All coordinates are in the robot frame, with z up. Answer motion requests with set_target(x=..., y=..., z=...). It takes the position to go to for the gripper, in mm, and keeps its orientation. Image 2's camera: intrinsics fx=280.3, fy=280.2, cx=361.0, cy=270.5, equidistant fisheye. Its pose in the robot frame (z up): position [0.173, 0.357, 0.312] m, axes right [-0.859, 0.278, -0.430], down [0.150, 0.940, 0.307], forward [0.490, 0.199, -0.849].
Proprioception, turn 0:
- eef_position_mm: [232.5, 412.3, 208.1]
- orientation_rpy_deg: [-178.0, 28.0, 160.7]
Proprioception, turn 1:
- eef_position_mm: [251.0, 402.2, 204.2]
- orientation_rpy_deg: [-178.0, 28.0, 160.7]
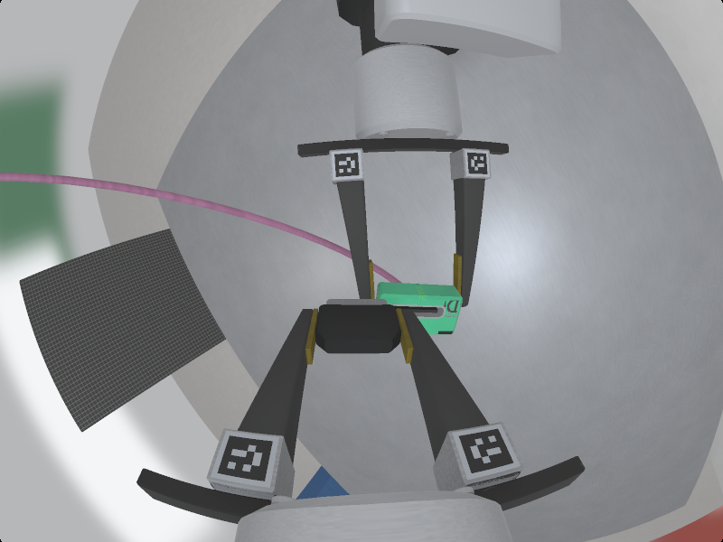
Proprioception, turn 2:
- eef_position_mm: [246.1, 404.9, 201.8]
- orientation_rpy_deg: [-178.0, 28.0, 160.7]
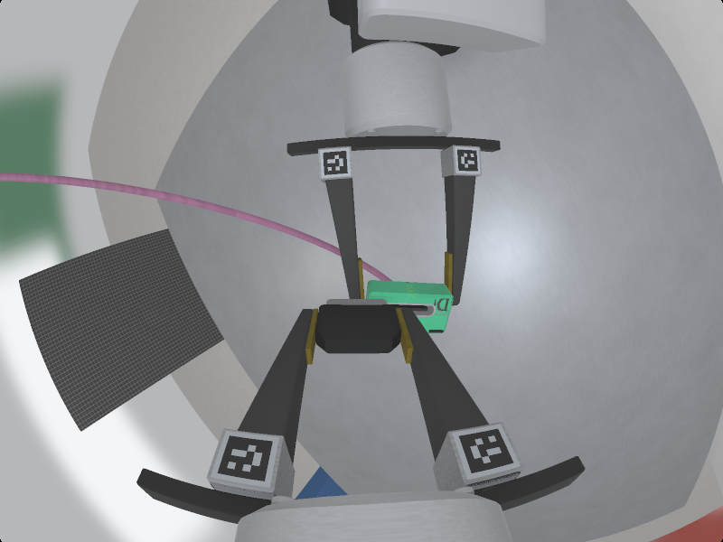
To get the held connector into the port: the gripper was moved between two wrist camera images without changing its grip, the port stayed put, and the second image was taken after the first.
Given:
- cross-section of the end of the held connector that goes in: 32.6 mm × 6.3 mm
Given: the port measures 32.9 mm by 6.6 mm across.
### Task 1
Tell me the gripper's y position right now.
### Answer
404.9

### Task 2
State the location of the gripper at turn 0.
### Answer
[232.5, 412.3, 208.1]
